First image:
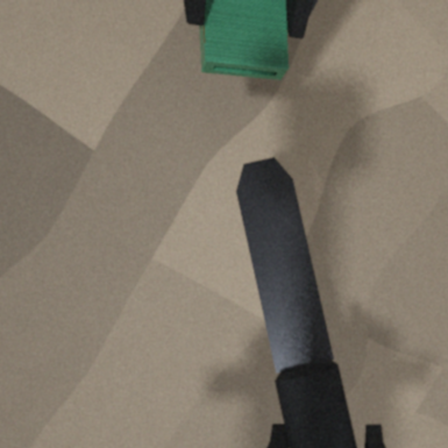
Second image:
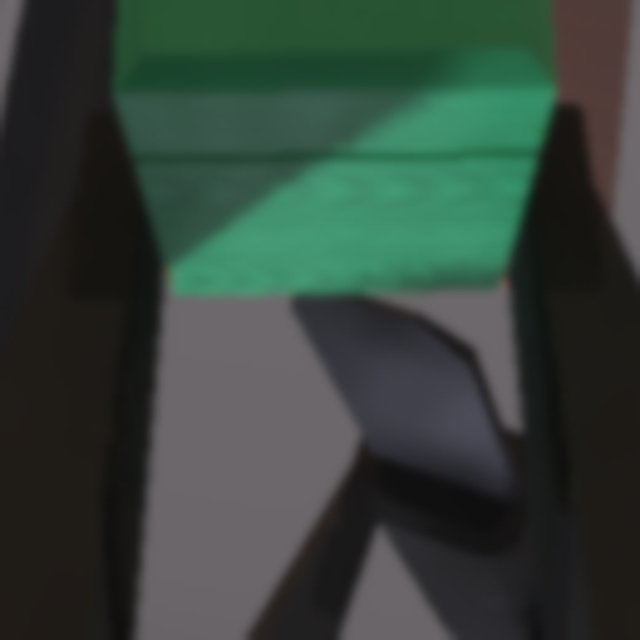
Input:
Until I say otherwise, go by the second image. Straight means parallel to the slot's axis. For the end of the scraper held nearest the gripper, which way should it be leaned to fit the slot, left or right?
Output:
left
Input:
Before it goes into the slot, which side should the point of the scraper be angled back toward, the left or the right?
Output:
It should be angled back toward the right.
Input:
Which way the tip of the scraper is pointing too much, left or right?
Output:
It points too much to the left.
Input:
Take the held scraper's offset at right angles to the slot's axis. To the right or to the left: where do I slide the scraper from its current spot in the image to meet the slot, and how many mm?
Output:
To the left, 3 mm
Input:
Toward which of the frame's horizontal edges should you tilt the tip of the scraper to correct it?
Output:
Toward the bottom edge
